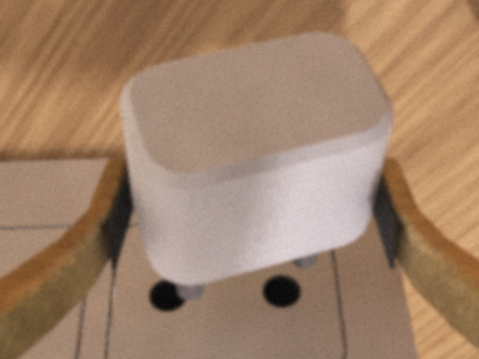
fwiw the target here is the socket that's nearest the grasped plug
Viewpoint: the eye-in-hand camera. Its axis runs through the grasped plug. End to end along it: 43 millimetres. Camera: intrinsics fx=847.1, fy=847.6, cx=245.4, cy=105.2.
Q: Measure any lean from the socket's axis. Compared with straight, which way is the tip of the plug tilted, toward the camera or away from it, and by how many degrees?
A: Away from the camera, 4.6°

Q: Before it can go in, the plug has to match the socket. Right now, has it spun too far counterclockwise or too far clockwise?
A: counterclockwise

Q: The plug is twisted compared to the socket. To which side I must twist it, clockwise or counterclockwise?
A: Clockwise

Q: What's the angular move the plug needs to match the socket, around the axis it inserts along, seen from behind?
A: 16.0 degrees clockwise

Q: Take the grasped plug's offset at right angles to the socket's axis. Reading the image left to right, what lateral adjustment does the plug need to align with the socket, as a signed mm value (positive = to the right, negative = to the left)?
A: -3.9 mm

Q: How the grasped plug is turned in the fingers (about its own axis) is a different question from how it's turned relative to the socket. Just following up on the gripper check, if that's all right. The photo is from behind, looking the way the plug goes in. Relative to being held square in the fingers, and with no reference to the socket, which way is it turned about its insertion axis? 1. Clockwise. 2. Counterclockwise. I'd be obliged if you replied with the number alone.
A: 2

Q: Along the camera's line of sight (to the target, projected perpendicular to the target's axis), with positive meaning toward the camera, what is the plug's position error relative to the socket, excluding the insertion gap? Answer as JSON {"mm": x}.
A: {"mm": 1.2}

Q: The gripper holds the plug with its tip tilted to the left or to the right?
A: The tip is tilted to the left.

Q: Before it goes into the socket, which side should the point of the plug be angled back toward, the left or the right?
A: It should be angled back toward the right.

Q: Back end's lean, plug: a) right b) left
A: a
